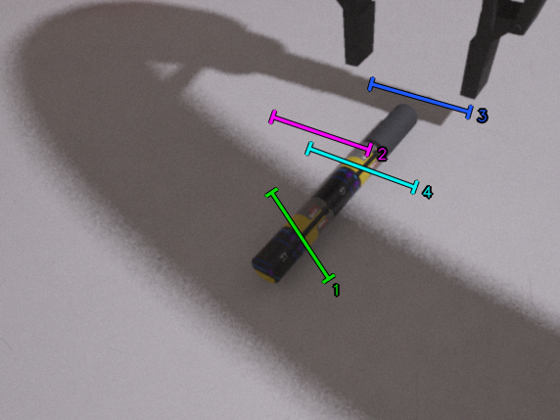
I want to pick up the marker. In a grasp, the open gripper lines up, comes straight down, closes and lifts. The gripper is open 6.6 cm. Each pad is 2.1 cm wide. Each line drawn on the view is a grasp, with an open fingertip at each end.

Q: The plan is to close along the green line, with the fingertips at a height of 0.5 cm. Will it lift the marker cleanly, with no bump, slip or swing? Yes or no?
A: Yes
